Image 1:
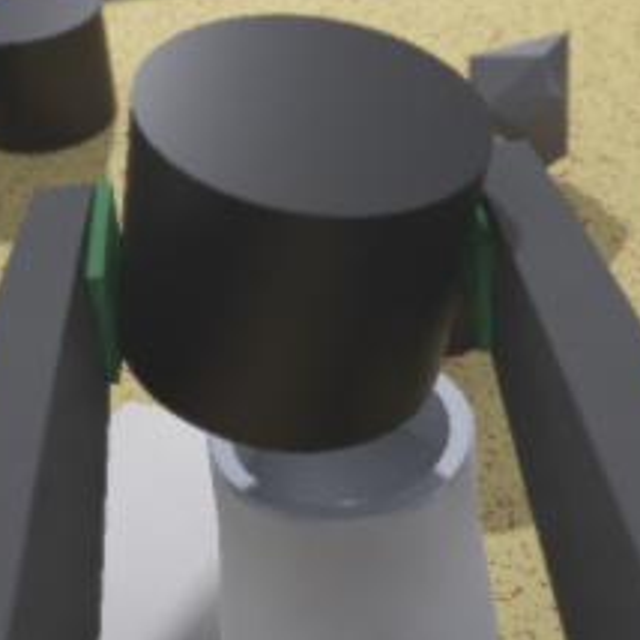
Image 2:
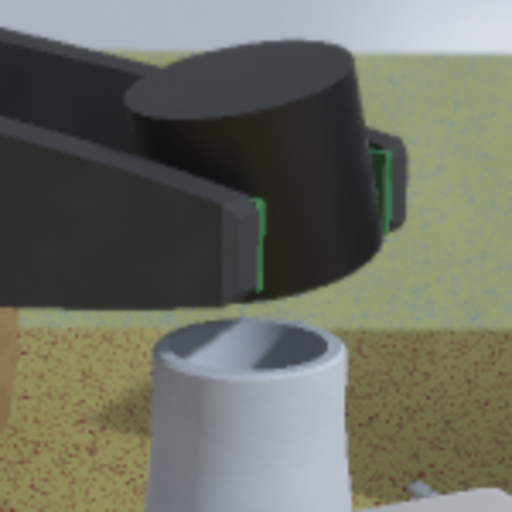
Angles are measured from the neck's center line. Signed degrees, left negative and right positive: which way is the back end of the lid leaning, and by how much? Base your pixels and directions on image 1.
+12°
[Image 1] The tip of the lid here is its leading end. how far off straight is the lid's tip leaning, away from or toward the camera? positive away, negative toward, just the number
+5°
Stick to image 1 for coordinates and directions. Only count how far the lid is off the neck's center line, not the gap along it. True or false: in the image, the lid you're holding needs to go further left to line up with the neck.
False
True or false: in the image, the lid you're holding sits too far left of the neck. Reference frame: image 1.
True
